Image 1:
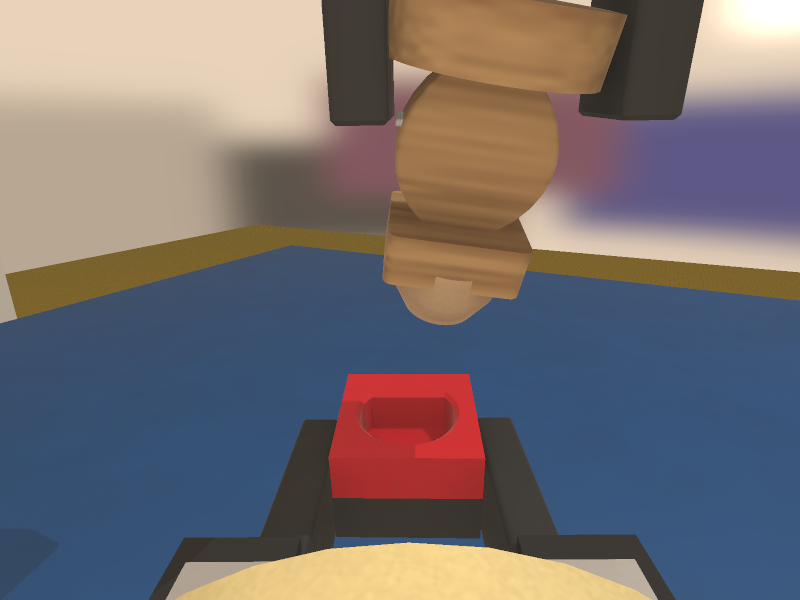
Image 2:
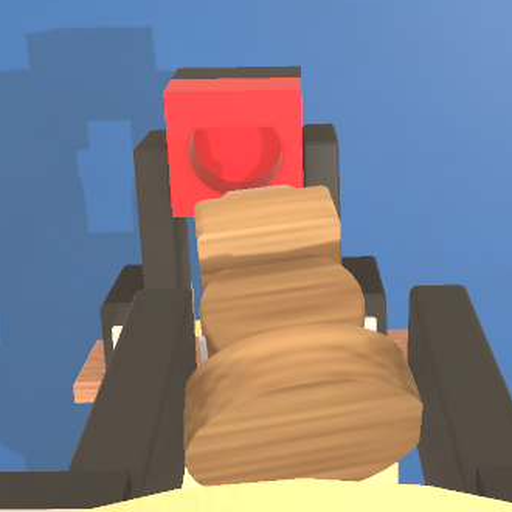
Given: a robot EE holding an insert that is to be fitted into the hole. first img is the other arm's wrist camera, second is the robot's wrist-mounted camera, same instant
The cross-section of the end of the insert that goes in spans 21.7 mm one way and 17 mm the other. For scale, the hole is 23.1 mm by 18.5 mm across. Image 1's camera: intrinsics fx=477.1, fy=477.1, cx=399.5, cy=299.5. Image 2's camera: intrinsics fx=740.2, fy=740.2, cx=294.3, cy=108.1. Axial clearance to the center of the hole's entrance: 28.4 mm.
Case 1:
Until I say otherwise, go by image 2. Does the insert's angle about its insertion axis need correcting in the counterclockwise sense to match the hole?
No.
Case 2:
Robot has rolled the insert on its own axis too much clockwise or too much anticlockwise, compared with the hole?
anticlockwise
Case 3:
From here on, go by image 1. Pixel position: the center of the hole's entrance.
[407, 410]
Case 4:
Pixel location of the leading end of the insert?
[437, 303]
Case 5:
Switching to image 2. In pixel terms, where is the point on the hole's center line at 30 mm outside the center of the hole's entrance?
[224, 206]
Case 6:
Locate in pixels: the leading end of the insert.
[258, 204]
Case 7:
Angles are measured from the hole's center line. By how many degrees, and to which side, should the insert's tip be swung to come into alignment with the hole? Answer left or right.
12 degrees, right
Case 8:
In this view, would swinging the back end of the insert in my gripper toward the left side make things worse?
No
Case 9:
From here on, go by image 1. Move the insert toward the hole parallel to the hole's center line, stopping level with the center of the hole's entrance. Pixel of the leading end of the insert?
[436, 411]
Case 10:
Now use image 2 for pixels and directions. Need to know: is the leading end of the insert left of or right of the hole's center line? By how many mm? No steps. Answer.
right, 6.9 mm
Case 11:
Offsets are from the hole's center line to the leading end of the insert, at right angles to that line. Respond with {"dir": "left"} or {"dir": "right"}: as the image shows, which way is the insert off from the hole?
{"dir": "right"}
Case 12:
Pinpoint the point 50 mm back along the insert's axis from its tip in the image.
[299, 398]
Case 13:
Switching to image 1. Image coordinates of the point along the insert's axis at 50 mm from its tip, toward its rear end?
[496, 50]
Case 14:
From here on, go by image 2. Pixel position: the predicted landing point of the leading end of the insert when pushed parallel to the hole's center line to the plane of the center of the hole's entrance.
[263, 155]
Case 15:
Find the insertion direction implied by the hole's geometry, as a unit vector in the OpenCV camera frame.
[0.00, -0.30, 0.95]
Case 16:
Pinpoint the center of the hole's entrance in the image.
[235, 155]
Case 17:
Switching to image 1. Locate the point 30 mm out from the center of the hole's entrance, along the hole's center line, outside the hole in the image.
[405, 296]
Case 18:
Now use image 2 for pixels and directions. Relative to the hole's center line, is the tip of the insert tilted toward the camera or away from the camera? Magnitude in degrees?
toward, 10°
